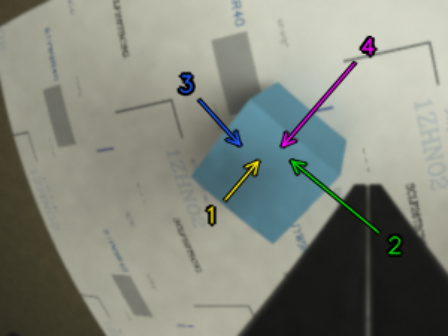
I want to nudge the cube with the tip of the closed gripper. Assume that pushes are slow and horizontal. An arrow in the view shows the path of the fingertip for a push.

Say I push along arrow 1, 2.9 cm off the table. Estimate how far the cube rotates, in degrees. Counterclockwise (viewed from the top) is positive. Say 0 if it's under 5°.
-14
